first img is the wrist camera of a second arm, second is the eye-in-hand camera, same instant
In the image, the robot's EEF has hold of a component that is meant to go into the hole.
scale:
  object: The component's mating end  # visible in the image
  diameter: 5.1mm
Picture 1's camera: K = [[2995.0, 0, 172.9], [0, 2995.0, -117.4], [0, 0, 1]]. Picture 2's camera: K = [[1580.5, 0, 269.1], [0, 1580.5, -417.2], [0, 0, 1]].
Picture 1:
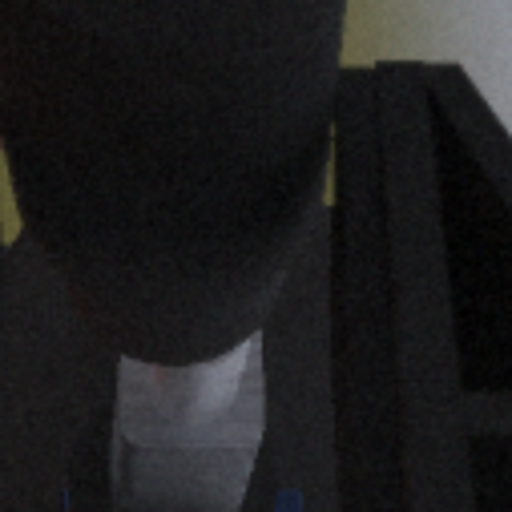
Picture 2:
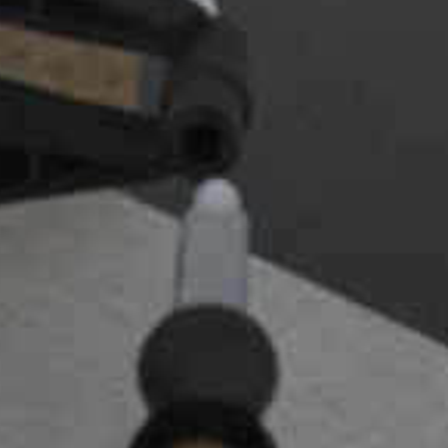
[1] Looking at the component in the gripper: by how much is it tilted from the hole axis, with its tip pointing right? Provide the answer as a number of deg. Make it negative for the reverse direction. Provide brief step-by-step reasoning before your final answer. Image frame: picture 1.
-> Tip at (203, 328)
30 mm back along its center line: (178, 453)
If it were straight, that would be at (205, 454)
The difference has a component of 27.2 px left
At about 16.14 px/mm, that's 27.2 / 16.14 = 1.7 mm
Its tail end leans asin(1.7 / 30) = 3° that way, so its tip points right
=> 3
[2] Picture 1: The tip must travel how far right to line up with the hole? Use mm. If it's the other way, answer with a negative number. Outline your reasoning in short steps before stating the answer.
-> Tip at (203, 328), hole at (173, 257)
Gap along the axis ≈ 21.8 mm
Pushed straight in, it lands at (201, 204)
Its miss has a component of 29.4 px right
Scale that way ≈ 21.77 px/mm
Offset = 29.4 / 21.77 = 1.4 mm
=> -1.4
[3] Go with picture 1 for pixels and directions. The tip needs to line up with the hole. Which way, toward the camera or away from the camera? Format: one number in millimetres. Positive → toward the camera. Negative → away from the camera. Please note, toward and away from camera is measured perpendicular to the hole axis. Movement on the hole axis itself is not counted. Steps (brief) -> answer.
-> Picture 1: tip at (203, 328), hole at (173, 257)
Picture 2: tip at (217, 198), hole at (201, 144)
Let g be the gap along the axis, d the offset away from picture 1's camera, and s the offset to the right in picture 1
s ≈ 1.4 mm
In picture 1 it looks 3.8 mm out along the axis: 0.28 g - 0.96 d + 0.02 s = 3.8
In picture 2 it looks 5.7 mm out along the axis: 0.33 g - 0.04 d - 0.94 s = 5.7
Solving: g = 21.5 mm, d = 2.4 mm
=> 2.4
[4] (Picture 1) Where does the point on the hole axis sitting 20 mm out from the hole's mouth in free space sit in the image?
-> (178, 366)
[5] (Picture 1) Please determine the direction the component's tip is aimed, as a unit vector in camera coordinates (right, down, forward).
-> [0.04, -0.40, -0.92]
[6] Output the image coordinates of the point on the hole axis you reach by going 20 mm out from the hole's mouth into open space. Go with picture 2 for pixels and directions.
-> (196, 202)
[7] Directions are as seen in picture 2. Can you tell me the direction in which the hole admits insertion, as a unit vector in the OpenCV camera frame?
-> [-0.01, 0.01, 1.00]
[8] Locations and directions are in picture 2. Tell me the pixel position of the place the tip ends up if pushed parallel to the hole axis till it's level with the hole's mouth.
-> (221, 135)
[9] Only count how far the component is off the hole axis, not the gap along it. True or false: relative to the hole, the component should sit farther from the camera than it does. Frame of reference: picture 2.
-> True
